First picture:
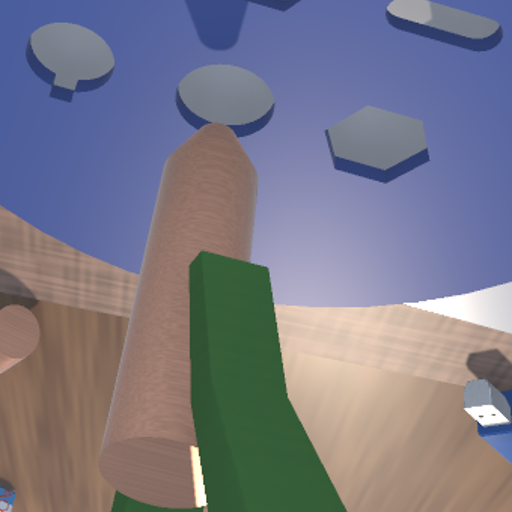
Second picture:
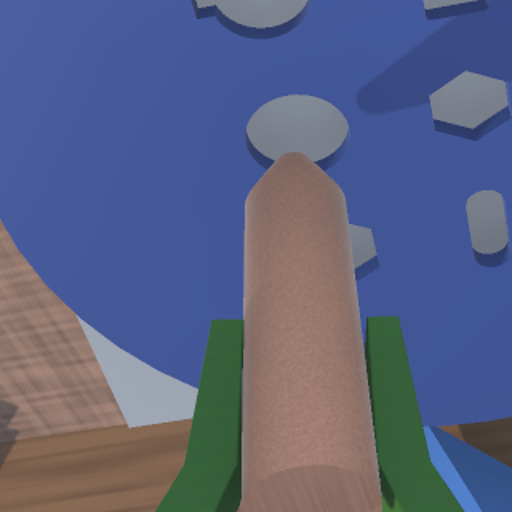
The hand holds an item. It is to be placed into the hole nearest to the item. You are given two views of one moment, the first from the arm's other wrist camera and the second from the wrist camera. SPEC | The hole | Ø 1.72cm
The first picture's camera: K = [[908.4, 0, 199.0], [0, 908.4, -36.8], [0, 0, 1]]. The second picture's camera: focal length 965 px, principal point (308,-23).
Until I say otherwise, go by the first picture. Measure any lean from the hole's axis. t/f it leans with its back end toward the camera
true
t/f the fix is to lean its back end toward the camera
false
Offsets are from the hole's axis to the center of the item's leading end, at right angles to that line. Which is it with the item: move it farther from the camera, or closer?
Move it closer to the camera, 0.7 mm.
